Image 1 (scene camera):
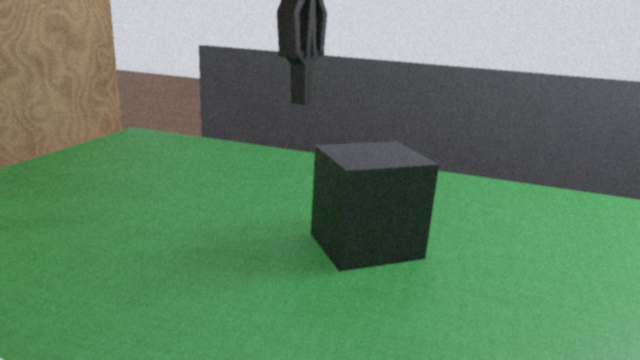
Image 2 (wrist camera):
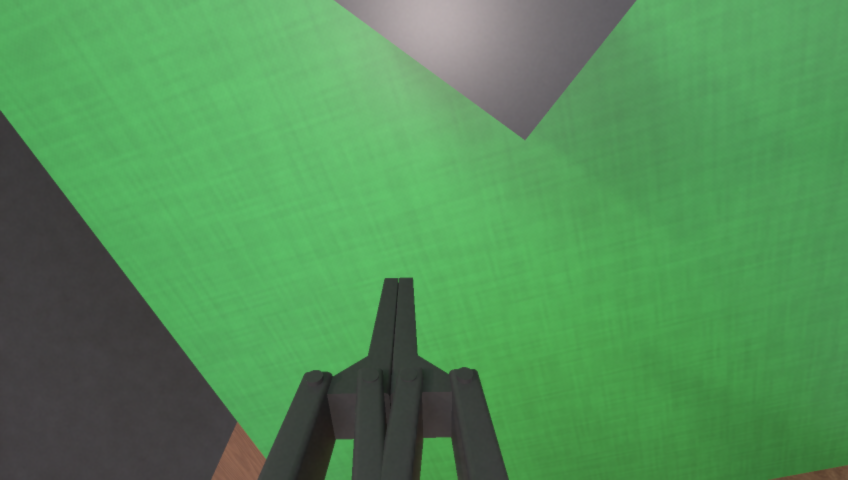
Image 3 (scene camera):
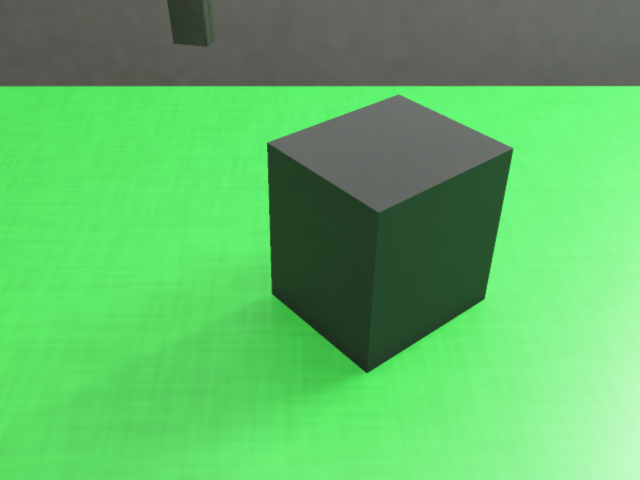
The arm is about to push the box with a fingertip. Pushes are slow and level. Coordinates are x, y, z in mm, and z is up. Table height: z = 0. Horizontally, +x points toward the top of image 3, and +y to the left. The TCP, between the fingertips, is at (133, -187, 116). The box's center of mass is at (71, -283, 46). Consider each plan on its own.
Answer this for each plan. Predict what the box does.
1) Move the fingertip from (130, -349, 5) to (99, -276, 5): It slides, and turns counterclockwise by about 30° (seen from above).
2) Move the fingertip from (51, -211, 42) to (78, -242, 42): It slides, and turns clockwise by about 25° (seen from above).
